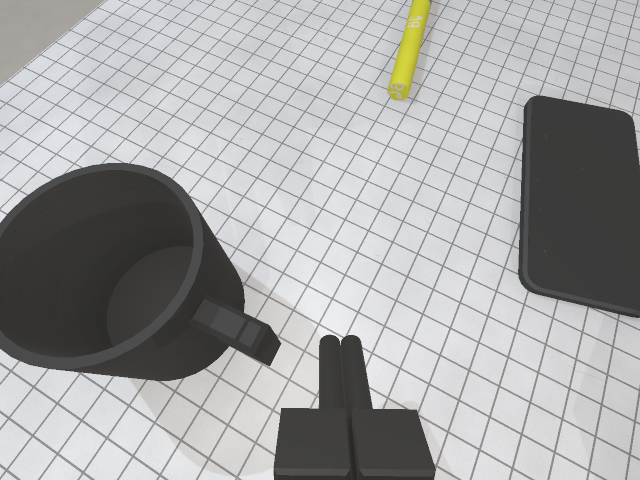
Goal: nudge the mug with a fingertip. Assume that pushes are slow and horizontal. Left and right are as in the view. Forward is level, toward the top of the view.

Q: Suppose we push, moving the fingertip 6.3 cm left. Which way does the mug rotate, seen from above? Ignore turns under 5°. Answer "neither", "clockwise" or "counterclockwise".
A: clockwise

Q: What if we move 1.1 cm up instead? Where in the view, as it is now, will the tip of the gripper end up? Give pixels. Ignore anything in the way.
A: (341, 350)

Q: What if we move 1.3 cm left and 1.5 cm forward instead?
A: (308, 318)

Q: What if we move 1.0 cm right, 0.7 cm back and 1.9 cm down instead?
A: (359, 374)

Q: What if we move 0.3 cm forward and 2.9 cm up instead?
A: (344, 334)

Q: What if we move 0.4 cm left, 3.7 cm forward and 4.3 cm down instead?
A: (326, 294)

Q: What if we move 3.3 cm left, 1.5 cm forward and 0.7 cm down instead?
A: (265, 322)
